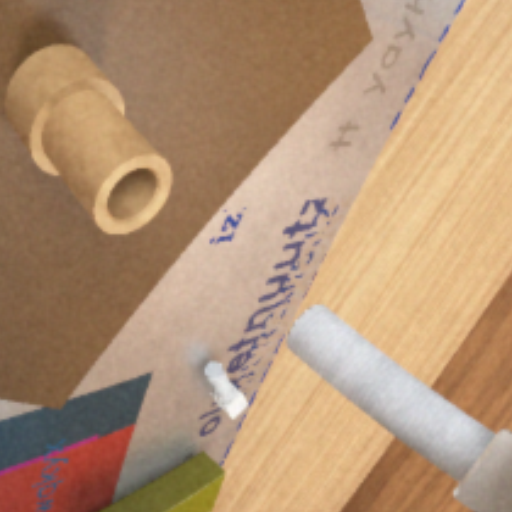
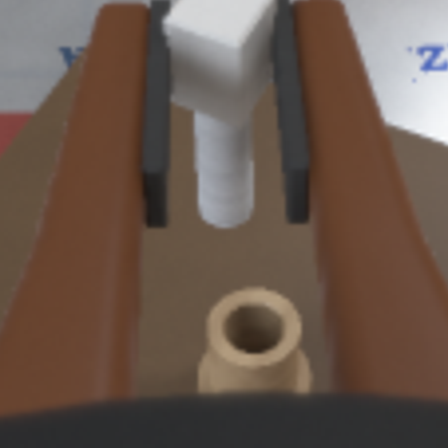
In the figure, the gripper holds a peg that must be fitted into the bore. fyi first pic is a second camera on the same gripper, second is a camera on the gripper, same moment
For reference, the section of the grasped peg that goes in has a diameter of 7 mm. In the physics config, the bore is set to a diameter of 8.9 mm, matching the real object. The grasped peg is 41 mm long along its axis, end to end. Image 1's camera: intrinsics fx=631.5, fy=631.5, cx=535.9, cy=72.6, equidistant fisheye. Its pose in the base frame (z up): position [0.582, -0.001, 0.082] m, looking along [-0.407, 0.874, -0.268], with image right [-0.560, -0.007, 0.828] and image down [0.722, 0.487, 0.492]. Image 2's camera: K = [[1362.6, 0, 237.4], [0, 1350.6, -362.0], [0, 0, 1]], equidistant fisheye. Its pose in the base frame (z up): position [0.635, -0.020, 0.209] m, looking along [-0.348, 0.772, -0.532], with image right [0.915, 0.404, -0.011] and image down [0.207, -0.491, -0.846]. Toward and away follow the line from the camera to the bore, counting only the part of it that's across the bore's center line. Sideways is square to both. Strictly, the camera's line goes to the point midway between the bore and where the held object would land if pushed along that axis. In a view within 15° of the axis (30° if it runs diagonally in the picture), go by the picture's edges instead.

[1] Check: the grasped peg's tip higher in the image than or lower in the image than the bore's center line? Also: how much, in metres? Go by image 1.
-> Higher, 0.0037 m
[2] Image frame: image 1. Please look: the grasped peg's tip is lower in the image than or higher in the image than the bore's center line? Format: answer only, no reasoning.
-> Higher
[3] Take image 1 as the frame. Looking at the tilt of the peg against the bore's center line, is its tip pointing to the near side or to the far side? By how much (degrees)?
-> 0°
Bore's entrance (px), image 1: (134, 195)
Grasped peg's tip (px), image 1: (303, 324)
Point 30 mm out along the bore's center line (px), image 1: (276, 340)
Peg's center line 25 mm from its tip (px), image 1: (474, 456)
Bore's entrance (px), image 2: (254, 327)
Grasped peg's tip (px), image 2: (226, 207)
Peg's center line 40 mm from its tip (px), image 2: (220, 10)
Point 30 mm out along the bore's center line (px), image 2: (253, 221)
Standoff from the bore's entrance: 0.0316 m
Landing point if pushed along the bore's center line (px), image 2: (229, 320)
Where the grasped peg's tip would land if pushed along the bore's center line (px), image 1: (149, 175)
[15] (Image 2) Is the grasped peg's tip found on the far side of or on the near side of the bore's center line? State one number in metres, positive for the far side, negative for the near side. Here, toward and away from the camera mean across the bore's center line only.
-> +0.0013
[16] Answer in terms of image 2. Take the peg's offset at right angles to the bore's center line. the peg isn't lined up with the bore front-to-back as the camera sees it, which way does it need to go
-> forward, toward the camera
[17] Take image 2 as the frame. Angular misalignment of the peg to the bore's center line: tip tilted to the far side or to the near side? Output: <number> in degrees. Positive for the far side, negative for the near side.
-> 0
